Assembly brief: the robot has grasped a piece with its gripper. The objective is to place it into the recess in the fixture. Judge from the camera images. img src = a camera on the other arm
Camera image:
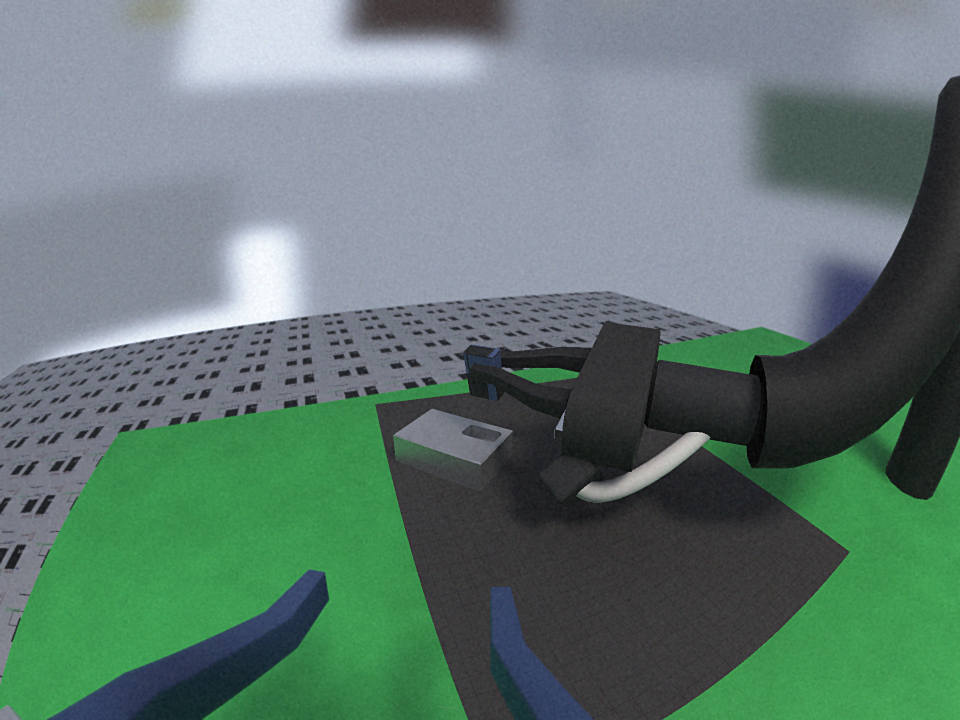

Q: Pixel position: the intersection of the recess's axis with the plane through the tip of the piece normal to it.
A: [482, 394]

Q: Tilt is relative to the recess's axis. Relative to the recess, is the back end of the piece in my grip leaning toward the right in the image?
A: No

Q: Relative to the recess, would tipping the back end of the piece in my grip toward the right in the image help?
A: Yes

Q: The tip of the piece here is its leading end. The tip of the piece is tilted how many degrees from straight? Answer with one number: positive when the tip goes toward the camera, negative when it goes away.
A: -11°

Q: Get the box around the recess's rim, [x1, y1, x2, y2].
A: [461, 425, 501, 442]

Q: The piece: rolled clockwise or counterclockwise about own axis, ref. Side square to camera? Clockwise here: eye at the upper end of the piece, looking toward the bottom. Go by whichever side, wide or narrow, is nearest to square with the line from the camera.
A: Clockwise

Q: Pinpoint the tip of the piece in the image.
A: [487, 393]

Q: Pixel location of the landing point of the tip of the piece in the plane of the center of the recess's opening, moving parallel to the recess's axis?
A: [486, 432]

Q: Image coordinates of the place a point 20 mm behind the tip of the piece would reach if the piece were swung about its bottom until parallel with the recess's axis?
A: [487, 370]

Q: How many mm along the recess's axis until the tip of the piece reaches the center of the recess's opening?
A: 37 mm

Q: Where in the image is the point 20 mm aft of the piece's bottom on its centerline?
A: [484, 373]

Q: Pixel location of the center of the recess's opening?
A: [481, 433]
